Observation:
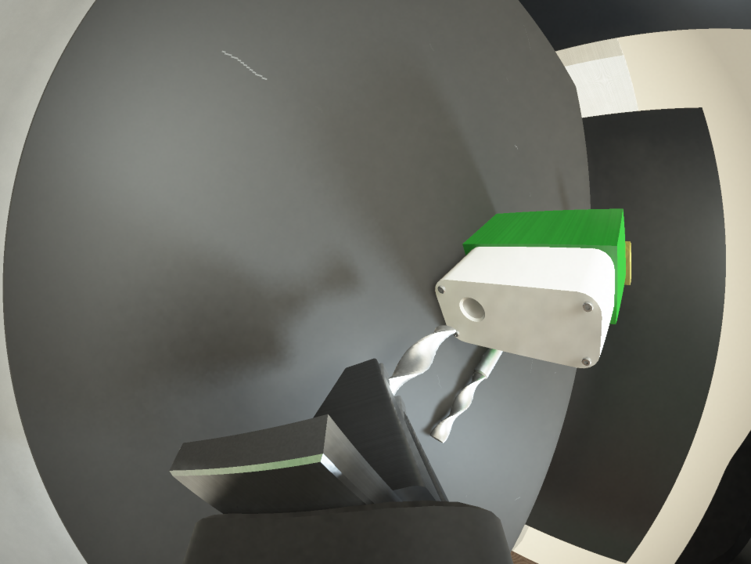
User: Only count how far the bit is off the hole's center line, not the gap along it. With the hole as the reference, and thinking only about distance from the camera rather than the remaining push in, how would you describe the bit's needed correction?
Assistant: Further from the camera
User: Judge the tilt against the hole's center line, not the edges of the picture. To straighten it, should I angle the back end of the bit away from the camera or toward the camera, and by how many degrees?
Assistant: Away from the camera, 6.6 degrees
